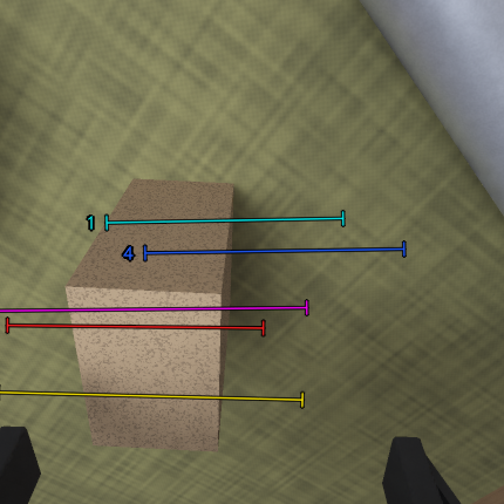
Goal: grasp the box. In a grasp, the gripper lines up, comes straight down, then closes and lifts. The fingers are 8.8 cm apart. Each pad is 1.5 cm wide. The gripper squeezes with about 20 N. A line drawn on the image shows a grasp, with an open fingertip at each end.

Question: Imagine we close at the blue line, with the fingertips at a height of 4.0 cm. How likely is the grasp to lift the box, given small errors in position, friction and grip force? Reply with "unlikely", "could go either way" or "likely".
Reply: unlikely
